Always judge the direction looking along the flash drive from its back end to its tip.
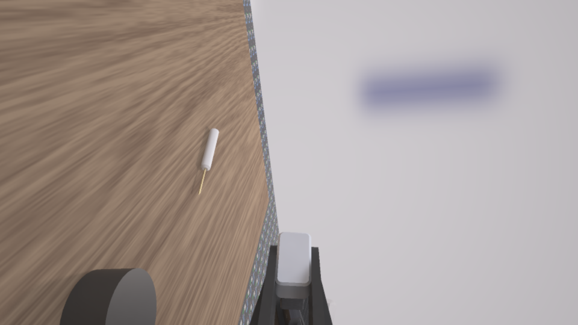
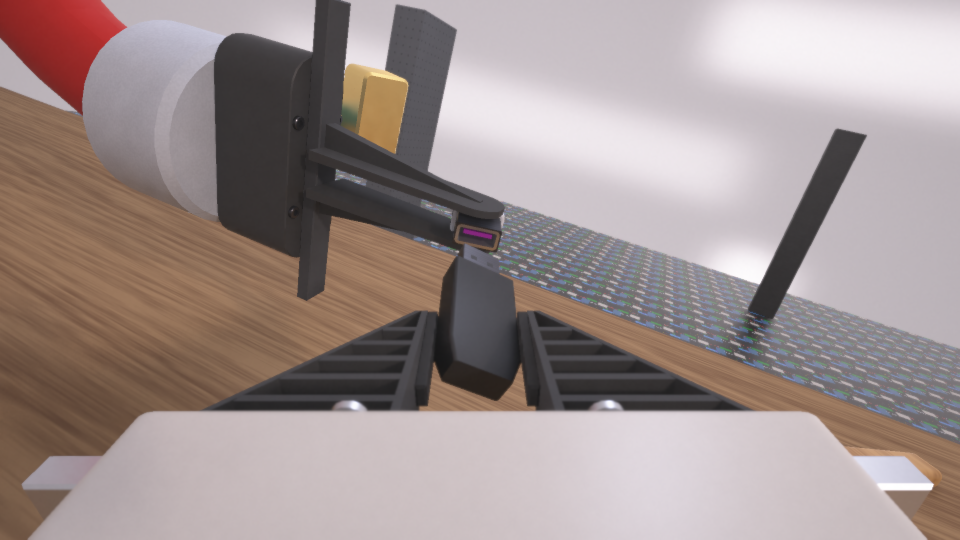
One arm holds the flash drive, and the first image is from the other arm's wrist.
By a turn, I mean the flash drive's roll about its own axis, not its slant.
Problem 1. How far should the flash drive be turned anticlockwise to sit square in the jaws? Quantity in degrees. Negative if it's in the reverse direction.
28
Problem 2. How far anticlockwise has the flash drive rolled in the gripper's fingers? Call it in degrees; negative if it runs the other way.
-28
